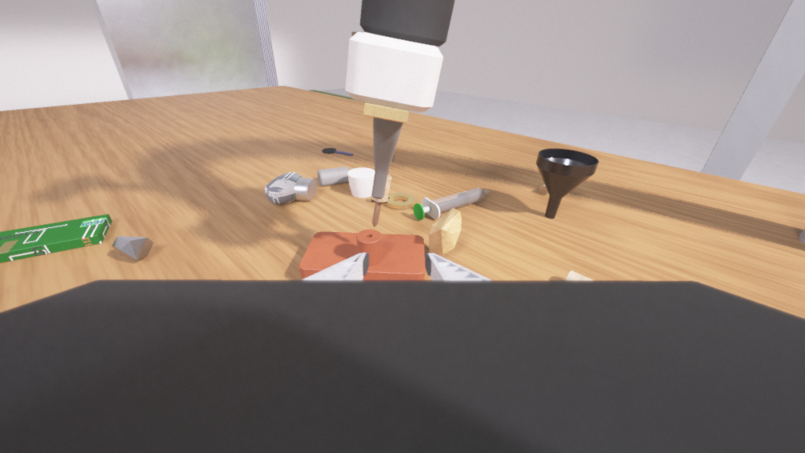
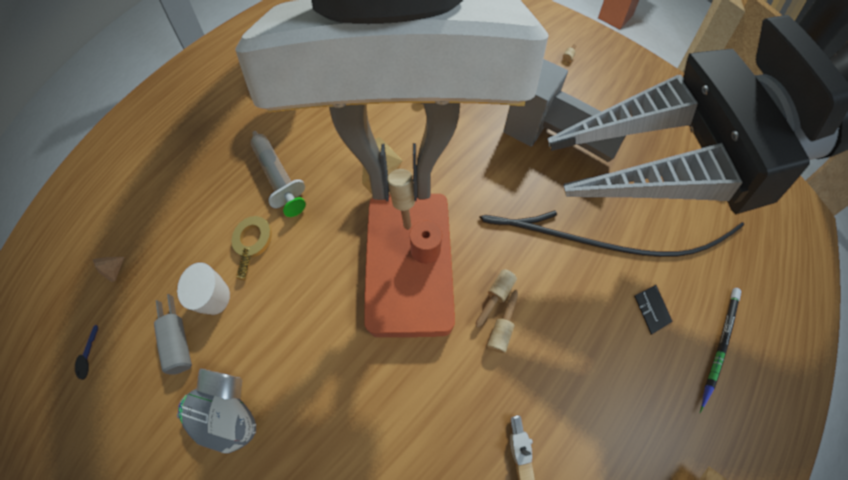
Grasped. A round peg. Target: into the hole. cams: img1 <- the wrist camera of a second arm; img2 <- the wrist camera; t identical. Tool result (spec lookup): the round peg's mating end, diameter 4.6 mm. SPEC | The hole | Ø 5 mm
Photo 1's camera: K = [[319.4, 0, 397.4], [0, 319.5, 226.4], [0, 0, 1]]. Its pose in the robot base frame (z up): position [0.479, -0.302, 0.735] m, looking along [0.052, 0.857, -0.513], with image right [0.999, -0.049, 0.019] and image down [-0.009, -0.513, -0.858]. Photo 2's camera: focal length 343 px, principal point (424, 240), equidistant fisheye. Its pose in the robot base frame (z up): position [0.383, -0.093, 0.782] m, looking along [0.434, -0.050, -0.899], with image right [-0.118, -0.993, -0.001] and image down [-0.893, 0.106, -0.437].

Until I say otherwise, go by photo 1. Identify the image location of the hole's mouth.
(369, 235)

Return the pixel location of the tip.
(374, 226)

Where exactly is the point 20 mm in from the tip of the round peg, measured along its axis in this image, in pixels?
(378, 202)

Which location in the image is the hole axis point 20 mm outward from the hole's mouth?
(368, 211)

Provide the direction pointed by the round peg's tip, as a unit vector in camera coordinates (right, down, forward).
[-0.19, 0.87, 0.46]

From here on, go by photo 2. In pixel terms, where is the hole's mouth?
(425, 234)

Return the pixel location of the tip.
(407, 228)

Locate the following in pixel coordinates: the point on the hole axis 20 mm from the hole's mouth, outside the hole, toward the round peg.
(426, 217)

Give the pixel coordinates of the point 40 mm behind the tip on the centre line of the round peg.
(399, 178)

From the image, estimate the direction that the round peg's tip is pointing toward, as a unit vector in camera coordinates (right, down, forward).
[0.06, 0.58, 0.81]

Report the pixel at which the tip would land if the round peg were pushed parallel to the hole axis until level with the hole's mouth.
(408, 230)

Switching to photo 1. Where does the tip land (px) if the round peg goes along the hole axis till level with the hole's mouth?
(374, 228)

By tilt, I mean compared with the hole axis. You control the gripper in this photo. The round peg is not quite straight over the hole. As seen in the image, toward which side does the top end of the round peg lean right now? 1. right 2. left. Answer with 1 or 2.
1

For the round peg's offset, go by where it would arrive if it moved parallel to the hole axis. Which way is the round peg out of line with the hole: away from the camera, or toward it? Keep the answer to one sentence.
It is out of line away from the camera.

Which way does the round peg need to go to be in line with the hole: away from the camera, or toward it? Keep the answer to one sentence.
It needs to go toward the camera.

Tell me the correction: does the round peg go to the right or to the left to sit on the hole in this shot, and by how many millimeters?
To the left, 4.1 millimeters

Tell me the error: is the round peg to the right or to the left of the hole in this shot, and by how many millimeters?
To the right, 4.1 millimeters
